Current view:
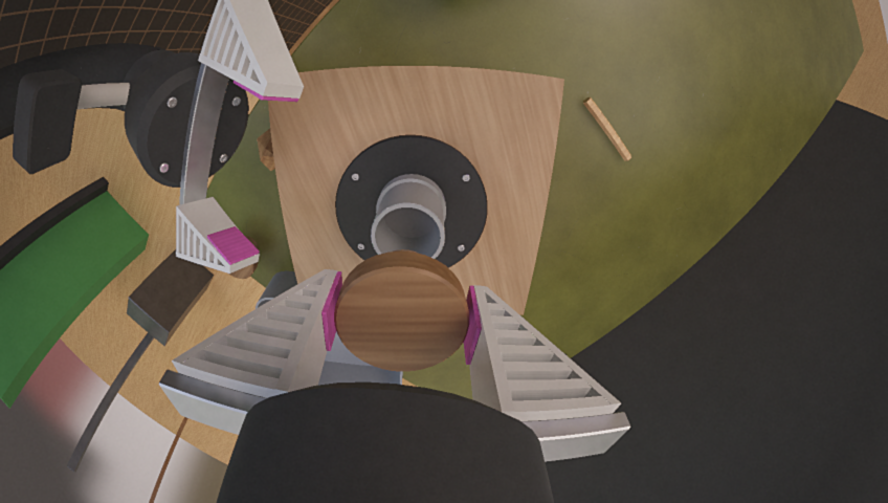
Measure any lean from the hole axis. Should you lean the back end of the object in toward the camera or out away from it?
away

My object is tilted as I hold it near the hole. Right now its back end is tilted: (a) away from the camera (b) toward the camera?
b

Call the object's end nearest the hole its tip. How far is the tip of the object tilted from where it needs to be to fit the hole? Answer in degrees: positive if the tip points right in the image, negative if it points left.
-2.3°

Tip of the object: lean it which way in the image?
Right
